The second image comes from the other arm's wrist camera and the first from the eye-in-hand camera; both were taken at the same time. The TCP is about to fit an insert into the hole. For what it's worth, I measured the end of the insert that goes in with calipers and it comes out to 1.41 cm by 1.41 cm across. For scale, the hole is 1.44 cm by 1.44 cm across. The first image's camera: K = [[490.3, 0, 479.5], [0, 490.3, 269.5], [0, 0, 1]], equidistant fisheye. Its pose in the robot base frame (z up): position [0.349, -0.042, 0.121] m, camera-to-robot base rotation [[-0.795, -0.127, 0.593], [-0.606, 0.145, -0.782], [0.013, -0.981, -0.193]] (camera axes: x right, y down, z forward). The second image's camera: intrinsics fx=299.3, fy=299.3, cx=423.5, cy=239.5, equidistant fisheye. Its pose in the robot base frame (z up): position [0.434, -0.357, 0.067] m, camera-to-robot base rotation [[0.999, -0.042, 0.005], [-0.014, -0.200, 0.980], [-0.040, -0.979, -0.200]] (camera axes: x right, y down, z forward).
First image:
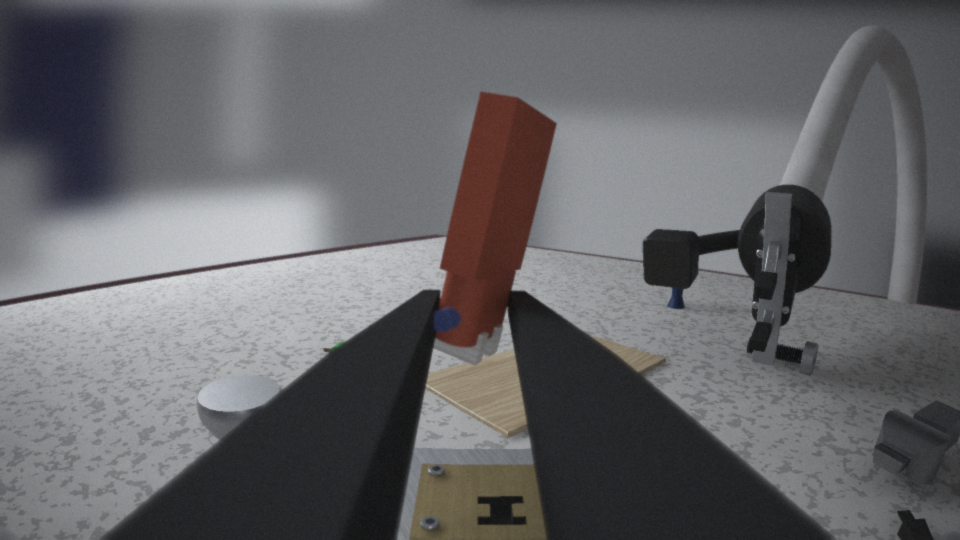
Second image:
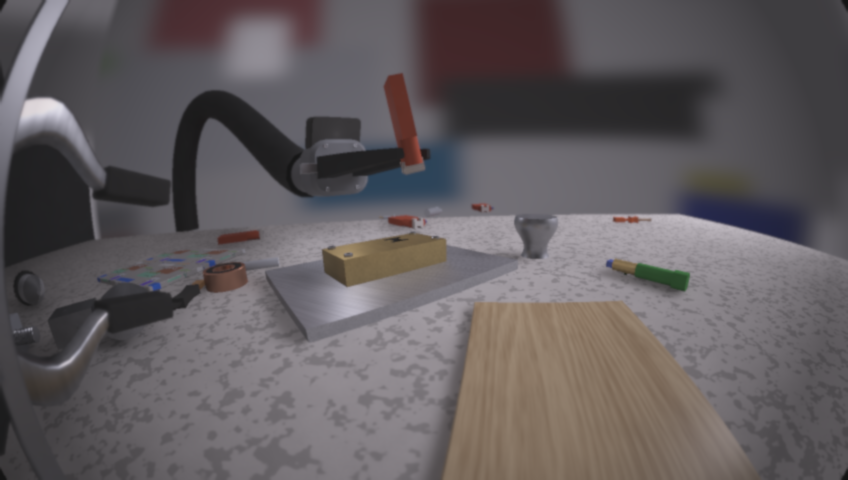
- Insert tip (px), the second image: [413, 171]
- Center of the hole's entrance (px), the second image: [396, 239]
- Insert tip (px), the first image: [464, 350]
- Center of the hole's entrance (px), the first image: [501, 510]
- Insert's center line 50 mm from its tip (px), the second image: [397, 103]
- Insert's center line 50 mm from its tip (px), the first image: [506, 174]

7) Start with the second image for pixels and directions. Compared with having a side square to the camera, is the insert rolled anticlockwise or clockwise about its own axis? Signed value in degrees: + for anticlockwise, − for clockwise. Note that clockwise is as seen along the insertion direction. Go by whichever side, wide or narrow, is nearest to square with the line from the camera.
10.1
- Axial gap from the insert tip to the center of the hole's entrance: 48.7 mm

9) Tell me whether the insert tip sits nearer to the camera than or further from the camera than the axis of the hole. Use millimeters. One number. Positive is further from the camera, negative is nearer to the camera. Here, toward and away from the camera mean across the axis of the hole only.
-1.8

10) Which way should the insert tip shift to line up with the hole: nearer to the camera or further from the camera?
Further

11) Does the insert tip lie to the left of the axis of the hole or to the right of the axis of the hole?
Right

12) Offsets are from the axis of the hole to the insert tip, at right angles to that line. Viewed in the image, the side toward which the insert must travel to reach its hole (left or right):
Left

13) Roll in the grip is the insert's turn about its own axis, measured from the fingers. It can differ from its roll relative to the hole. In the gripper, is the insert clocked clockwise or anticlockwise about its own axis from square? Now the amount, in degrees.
Clockwise, 26.4 deg

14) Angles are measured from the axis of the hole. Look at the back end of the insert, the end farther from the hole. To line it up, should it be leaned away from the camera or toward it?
Away

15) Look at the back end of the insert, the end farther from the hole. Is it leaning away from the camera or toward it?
Toward it
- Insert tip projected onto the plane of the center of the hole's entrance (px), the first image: [463, 490]
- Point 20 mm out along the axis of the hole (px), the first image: [503, 456]

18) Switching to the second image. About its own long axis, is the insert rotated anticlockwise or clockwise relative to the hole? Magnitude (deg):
Clockwise, 26.3 deg
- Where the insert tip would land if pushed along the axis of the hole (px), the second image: [416, 239]

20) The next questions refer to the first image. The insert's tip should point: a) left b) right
b

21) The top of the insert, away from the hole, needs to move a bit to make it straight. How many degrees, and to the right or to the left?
12.5° to the left
